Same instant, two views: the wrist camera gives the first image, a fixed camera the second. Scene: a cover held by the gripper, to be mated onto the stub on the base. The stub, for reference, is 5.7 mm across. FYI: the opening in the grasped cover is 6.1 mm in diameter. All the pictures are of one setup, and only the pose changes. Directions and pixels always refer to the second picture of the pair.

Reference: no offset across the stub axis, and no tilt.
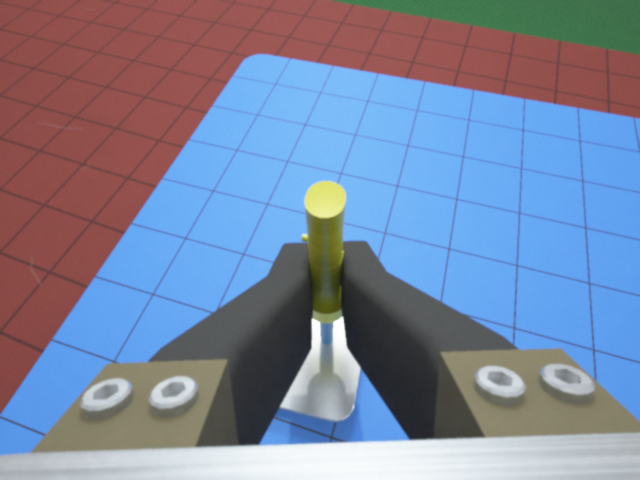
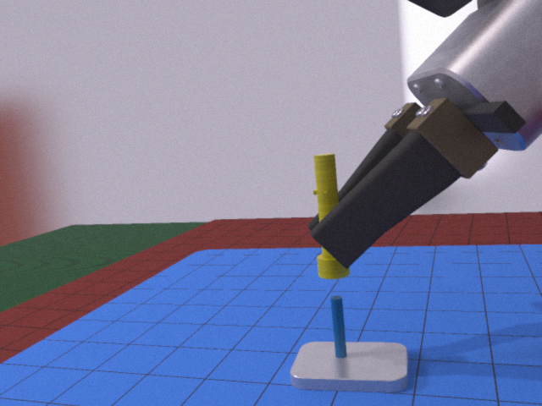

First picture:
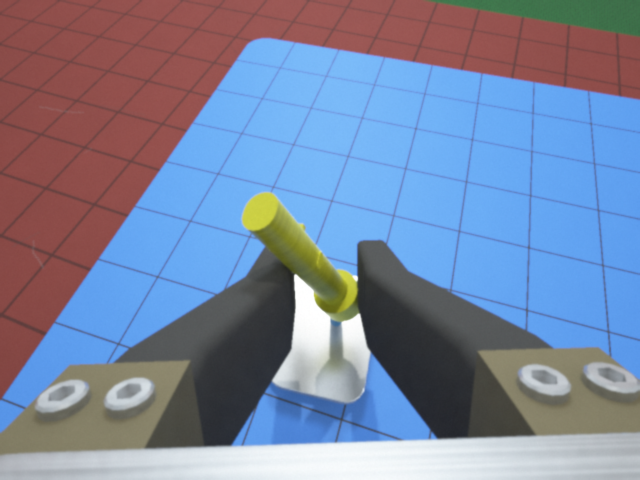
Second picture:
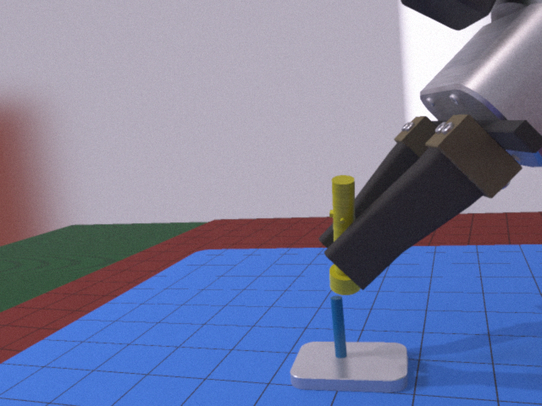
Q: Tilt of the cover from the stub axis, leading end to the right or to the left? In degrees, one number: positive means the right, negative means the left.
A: -2
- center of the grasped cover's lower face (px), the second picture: (345, 285)
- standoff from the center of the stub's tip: 4.9 mm

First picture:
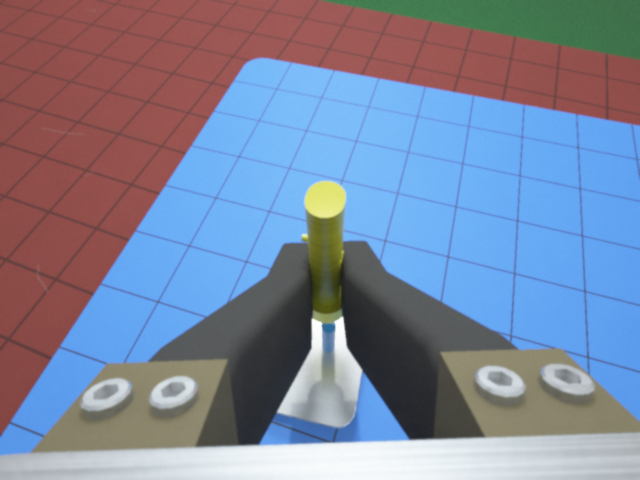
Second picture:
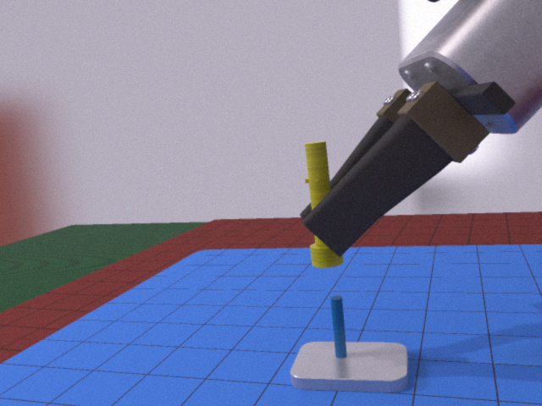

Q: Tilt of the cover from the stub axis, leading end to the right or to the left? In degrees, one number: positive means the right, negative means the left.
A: 1
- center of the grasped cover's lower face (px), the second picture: (327, 263)
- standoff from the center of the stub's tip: 17.5 mm

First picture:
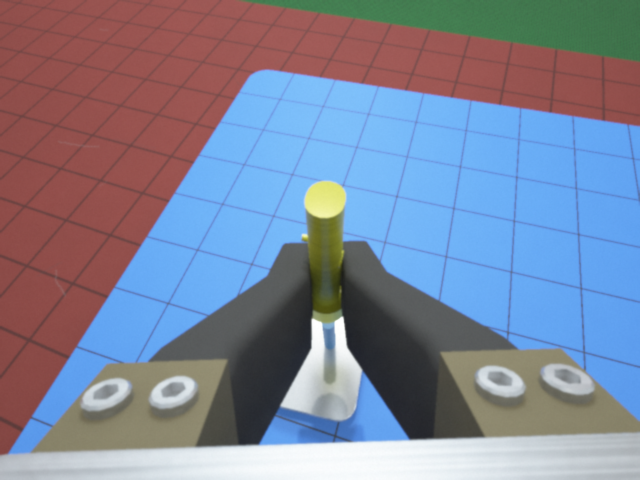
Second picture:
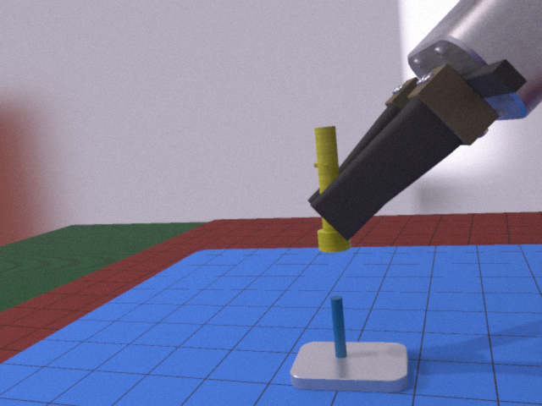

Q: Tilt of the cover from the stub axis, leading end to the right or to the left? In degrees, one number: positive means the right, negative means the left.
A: 0
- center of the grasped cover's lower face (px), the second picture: (335, 248)
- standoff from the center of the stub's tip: 24.0 mm
